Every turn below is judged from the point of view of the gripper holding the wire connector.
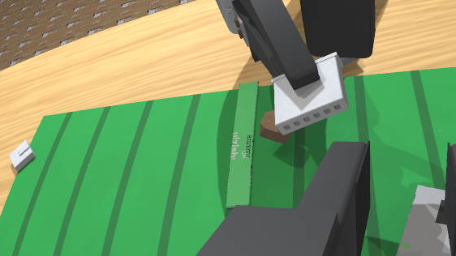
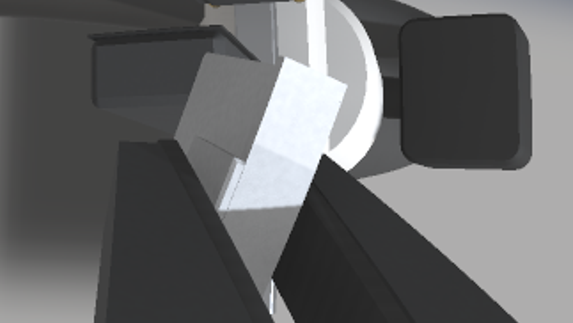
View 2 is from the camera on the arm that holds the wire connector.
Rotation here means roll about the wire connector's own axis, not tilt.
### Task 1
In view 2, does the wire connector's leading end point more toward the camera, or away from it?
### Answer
away
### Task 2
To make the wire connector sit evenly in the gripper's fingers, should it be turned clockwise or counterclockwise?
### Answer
counterclockwise
